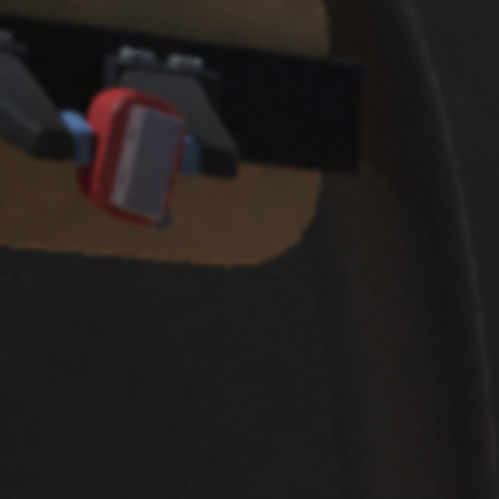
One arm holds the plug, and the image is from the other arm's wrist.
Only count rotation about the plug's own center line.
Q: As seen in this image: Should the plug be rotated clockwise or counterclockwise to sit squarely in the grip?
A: counterclockwise
